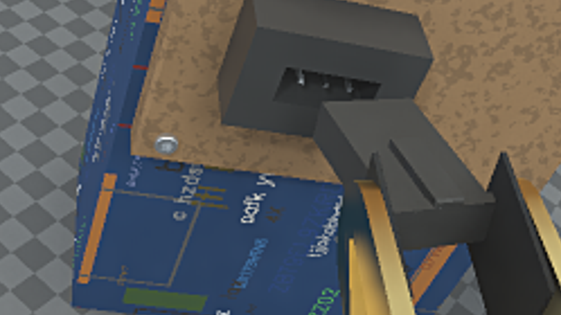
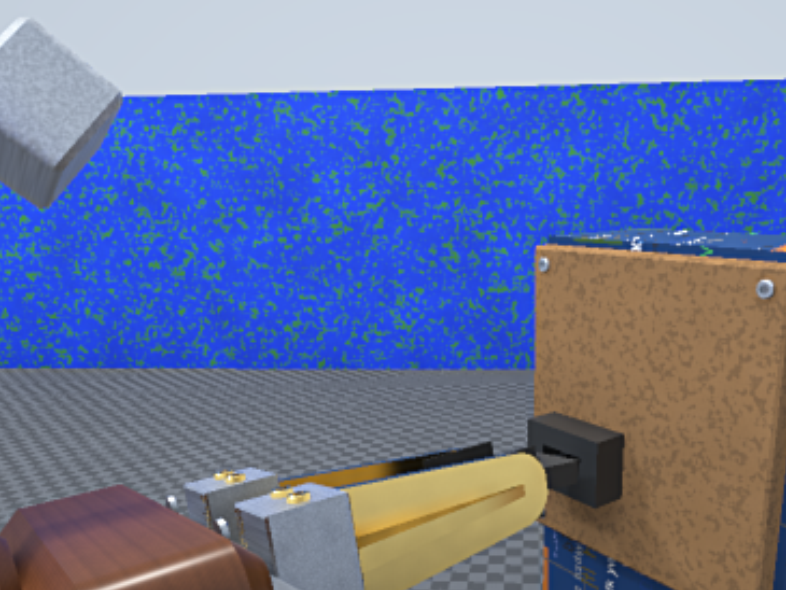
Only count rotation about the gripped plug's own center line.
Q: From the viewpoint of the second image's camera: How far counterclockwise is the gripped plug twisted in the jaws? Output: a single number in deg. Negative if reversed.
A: -6
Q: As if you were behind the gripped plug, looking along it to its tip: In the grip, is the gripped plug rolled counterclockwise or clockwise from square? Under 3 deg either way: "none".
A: clockwise
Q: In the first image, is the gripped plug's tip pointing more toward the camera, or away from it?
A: away
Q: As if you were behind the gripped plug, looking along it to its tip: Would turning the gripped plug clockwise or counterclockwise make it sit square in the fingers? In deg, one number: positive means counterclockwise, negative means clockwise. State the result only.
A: 6
